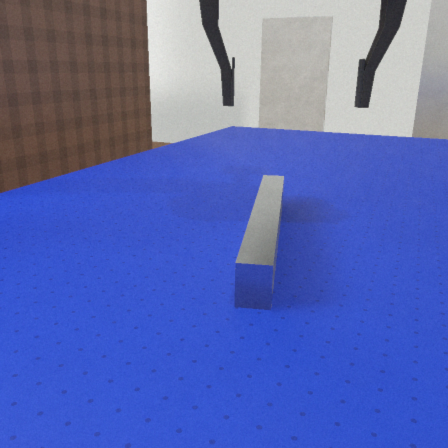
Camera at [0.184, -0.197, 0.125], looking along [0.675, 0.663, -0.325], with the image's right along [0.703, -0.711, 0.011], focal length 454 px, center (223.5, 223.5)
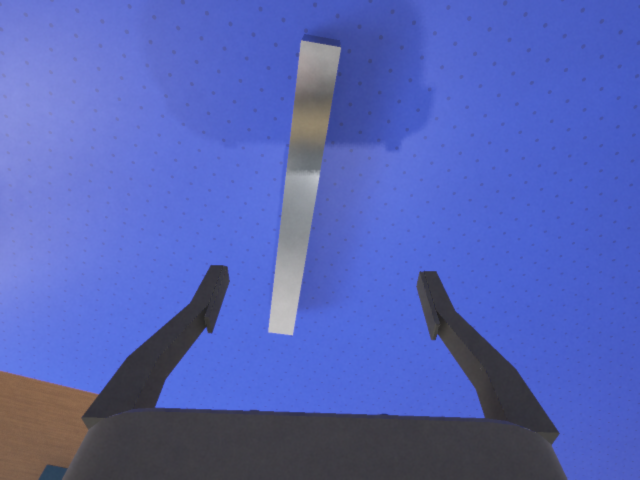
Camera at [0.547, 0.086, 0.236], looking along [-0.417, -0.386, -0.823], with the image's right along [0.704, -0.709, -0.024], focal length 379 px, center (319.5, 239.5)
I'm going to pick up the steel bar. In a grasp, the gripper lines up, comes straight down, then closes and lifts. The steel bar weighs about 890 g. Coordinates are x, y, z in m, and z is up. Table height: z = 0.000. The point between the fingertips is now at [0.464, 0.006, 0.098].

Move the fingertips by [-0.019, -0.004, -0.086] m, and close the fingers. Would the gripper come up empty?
No.

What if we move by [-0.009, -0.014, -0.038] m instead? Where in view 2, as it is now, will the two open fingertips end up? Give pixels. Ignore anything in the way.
[253, 252] and [406, 256]

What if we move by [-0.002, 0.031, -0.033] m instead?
[192, 200] and [365, 205]

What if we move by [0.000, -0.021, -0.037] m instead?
[272, 251] and [428, 255]

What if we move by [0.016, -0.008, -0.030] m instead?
[271, 228] and [441, 233]

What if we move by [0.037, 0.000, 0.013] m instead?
[277, 245] and [498, 251]

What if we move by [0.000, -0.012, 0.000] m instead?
[248, 286] and [432, 292]

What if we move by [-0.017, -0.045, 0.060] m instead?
[259, 451] and [478, 458]

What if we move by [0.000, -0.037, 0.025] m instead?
[282, 352] and [477, 358]
